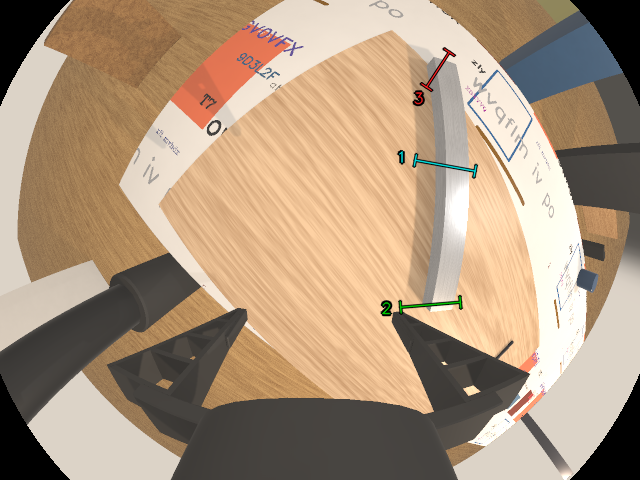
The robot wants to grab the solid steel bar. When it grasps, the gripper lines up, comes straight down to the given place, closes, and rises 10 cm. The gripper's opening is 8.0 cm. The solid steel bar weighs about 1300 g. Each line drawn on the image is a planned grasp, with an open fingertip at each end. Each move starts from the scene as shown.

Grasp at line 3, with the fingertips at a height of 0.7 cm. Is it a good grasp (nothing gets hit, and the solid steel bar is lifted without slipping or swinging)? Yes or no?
No

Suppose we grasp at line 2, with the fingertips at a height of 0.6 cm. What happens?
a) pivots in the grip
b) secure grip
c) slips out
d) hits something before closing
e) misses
a
